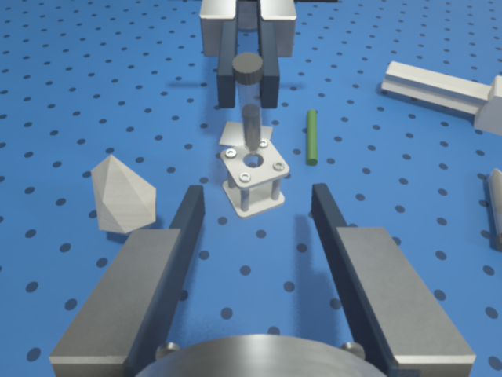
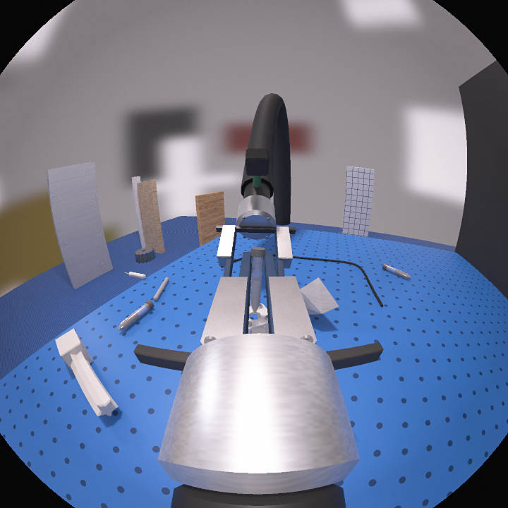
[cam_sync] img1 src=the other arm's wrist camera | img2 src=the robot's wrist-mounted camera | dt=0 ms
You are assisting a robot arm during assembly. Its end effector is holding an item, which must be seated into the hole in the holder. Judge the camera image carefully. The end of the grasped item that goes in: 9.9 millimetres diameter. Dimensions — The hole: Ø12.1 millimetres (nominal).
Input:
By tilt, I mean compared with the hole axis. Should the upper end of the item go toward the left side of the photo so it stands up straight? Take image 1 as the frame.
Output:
No
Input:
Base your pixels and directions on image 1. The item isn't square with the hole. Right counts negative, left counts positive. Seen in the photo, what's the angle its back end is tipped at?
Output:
3°
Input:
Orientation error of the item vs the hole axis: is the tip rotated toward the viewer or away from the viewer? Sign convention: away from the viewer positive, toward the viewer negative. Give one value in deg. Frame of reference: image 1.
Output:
10
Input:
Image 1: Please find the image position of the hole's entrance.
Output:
(253, 160)
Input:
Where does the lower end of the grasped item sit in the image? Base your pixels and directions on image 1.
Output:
(253, 153)
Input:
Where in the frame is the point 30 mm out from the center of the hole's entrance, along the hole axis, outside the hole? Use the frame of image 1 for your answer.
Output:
(254, 118)
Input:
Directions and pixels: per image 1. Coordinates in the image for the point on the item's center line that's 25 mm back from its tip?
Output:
(251, 123)
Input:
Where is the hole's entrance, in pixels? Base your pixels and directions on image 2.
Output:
(254, 315)
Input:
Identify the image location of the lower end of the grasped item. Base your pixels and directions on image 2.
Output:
(254, 312)
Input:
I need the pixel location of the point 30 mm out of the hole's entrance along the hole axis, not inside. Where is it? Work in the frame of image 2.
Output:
(254, 290)
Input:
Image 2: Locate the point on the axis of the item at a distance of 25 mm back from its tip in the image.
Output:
(256, 288)
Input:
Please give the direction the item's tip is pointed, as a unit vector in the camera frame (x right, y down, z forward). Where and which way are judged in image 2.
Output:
[-0.05, 0.98, 0.21]
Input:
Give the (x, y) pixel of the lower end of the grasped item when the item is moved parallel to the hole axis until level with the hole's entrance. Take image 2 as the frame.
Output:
(254, 316)
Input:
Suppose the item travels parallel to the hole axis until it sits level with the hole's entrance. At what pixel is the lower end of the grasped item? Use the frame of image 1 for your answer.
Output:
(253, 158)
